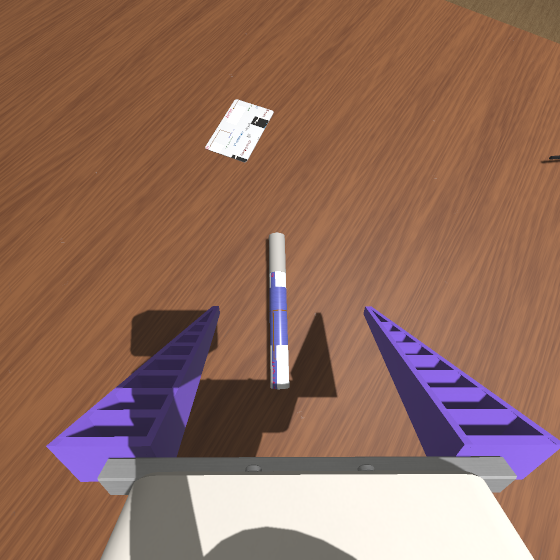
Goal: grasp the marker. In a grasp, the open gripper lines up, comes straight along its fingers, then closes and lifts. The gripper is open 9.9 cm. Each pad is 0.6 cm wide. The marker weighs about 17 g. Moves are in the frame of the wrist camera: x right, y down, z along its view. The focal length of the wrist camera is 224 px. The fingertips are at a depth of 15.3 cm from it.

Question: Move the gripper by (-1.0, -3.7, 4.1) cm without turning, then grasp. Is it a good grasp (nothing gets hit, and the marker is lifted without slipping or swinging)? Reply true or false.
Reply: false

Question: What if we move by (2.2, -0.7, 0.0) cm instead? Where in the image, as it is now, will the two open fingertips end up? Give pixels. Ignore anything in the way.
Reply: (252, 299) and (396, 300)

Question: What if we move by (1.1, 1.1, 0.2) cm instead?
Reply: (236, 325) and (378, 325)

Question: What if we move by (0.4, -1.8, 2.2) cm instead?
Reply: (232, 283) and (358, 283)

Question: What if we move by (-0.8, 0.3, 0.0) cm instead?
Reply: (207, 313) and (352, 314)

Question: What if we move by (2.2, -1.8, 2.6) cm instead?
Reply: (255, 282) and (378, 283)

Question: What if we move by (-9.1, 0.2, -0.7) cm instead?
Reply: (77, 313) and (229, 314)
